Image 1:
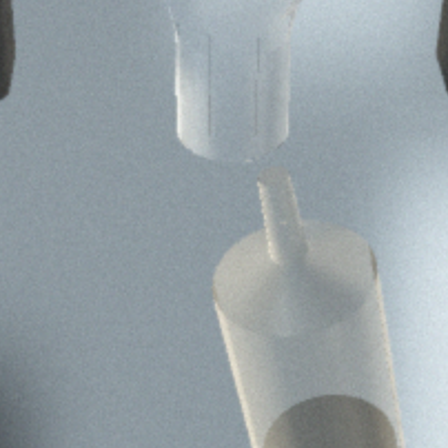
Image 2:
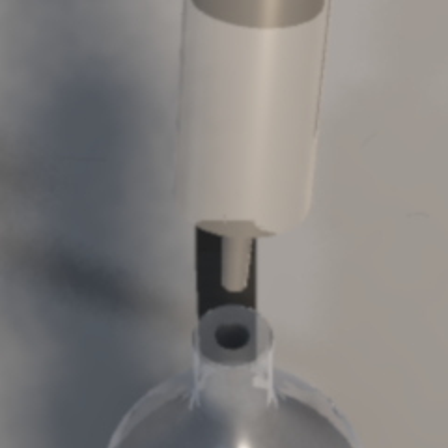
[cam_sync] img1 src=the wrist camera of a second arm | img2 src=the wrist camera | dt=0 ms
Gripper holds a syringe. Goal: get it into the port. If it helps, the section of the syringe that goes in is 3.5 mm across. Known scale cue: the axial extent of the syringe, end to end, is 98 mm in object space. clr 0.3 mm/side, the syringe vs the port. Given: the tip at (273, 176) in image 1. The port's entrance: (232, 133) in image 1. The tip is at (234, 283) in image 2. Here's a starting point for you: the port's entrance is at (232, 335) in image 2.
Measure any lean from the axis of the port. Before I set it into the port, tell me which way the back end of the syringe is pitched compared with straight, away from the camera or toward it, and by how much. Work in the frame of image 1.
Away from the camera by 5°

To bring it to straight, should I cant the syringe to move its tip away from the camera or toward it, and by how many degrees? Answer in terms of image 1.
Tip away from the camera, 5°

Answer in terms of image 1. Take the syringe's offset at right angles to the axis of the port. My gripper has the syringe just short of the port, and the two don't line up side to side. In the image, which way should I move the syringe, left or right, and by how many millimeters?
Left, 3.6 mm

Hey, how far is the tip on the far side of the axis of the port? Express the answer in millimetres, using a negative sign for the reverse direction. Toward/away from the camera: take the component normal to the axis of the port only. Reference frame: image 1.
0.5

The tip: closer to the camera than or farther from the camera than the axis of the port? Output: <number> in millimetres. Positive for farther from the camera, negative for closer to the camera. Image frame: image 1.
0.5

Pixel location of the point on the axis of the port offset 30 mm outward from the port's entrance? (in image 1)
(231, 391)

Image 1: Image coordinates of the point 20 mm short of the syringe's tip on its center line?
(305, 333)

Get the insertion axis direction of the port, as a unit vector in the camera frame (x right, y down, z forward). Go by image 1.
[-0.02, -0.81, -0.59]

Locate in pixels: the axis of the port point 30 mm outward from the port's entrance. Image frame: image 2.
(229, 143)

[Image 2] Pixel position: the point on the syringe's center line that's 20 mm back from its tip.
(245, 136)

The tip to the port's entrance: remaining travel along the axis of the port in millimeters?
4.7 mm

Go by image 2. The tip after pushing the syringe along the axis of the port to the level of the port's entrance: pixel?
(234, 310)

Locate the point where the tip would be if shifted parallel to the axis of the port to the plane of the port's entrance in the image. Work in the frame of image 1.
(274, 131)

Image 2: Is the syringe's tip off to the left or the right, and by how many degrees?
The left, 4°

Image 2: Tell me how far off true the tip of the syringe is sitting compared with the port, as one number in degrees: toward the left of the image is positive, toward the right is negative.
4°
